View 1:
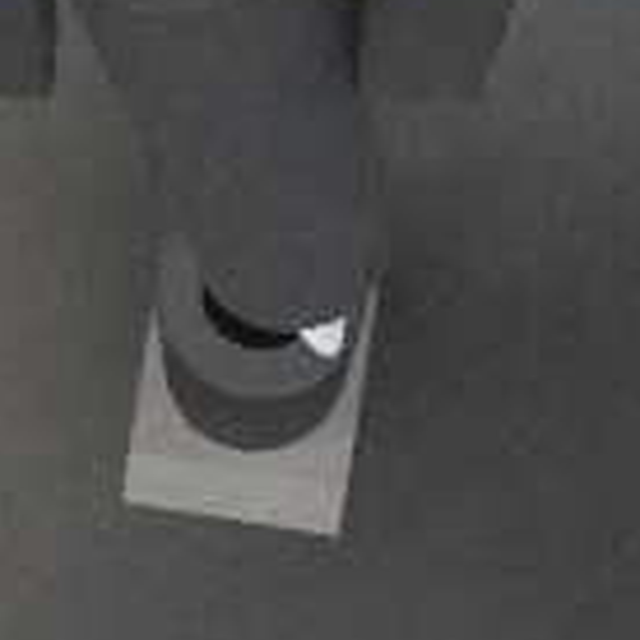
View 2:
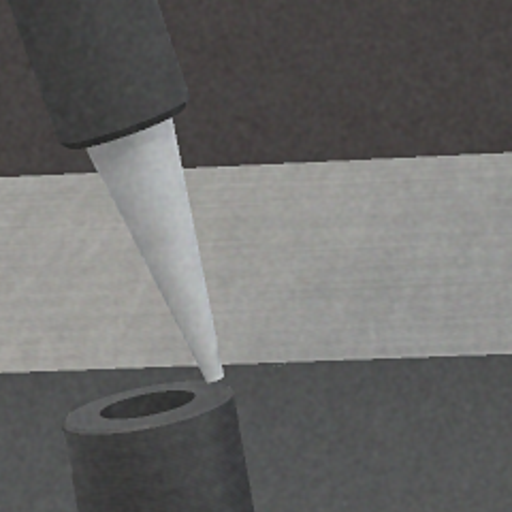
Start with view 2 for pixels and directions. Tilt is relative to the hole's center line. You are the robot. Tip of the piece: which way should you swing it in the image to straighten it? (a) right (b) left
b

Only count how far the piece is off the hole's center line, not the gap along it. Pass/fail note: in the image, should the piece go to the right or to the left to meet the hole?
To the left

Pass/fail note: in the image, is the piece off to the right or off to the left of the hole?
Off to the right

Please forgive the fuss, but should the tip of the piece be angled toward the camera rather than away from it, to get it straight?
Yes
